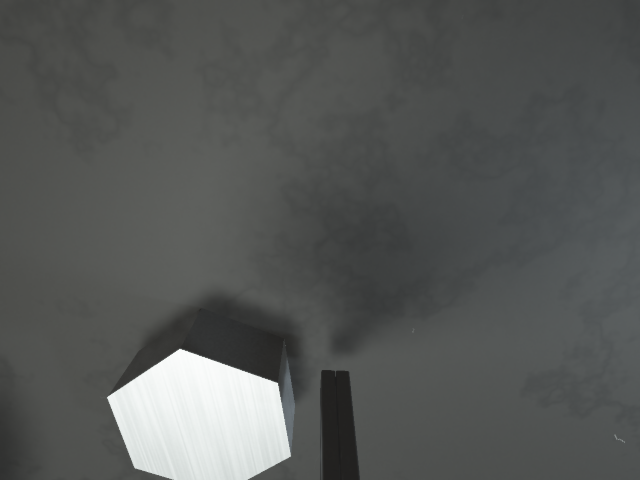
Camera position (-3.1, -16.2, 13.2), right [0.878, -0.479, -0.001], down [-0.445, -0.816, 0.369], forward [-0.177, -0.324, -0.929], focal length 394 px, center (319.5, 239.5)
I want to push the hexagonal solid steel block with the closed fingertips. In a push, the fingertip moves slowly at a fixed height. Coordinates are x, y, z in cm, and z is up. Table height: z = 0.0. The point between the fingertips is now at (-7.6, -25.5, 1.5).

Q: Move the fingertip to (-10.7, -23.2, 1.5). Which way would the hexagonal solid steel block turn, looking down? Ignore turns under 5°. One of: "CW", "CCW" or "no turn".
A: CCW

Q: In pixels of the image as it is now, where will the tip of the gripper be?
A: (231, 367)

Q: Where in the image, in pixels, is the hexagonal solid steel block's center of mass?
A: (211, 401)

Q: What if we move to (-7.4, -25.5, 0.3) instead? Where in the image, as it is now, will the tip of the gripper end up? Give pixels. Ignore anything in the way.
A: (338, 356)

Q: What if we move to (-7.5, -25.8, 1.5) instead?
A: (341, 383)
